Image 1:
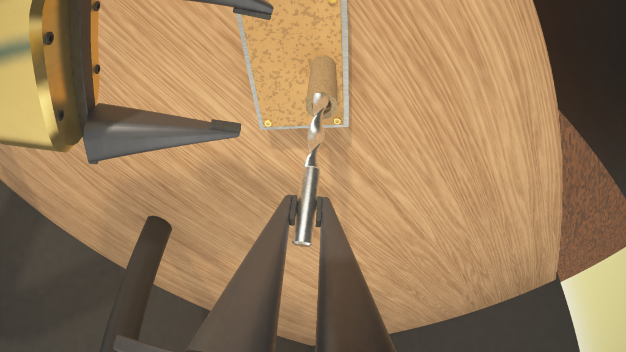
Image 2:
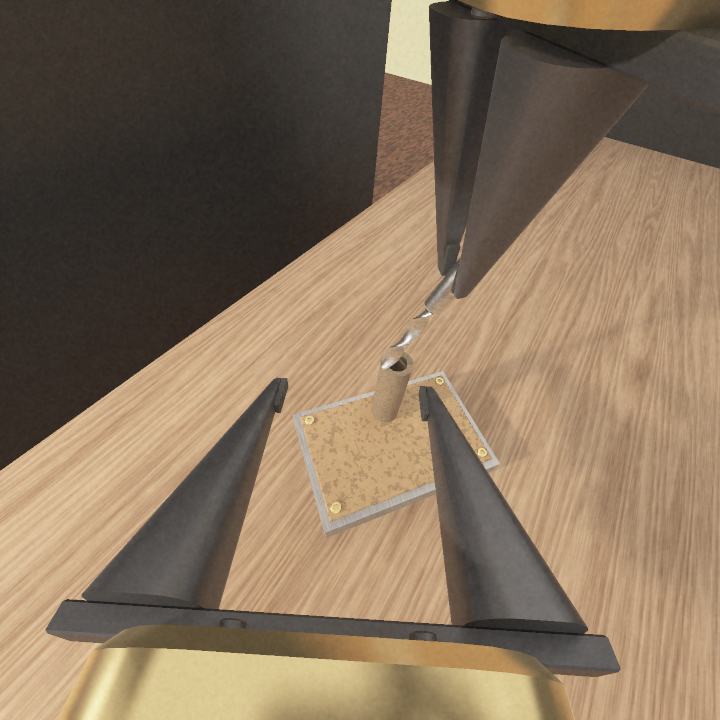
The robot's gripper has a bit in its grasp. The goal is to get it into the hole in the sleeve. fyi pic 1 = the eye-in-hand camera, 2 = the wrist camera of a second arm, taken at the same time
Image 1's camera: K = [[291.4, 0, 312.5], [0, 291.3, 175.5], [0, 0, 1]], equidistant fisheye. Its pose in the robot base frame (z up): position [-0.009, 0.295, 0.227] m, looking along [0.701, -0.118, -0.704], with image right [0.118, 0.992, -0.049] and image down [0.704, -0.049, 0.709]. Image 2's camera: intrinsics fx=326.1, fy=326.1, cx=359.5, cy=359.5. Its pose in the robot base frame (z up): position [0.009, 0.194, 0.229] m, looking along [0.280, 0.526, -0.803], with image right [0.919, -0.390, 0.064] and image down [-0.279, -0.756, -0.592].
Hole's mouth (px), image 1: (321, 106)
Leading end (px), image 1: (321, 96)
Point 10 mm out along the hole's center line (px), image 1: (321, 115)
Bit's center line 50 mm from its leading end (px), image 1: (310, 177)
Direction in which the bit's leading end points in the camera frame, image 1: [0.12, -0.91, 0.40]
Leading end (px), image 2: (384, 363)
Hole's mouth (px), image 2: (397, 362)
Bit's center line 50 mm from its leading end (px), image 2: (437, 301)
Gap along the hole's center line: 2.3 mm
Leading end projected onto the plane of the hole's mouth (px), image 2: (384, 365)
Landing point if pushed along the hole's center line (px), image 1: (321, 94)

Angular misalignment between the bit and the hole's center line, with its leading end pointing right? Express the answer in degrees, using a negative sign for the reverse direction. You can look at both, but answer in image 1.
3.5

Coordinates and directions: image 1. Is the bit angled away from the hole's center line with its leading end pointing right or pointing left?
Right

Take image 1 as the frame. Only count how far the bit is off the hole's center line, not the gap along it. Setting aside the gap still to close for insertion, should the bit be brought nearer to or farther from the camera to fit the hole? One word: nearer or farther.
farther

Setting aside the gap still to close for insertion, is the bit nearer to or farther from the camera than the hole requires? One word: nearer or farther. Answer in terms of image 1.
nearer

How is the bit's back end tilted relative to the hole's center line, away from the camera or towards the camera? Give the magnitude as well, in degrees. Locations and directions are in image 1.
Away, 20.8°

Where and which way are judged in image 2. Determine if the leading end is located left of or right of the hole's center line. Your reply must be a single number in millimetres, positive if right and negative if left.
-6.8

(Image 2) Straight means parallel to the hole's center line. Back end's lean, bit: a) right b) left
a

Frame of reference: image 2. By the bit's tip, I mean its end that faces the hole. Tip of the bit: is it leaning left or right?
Left.
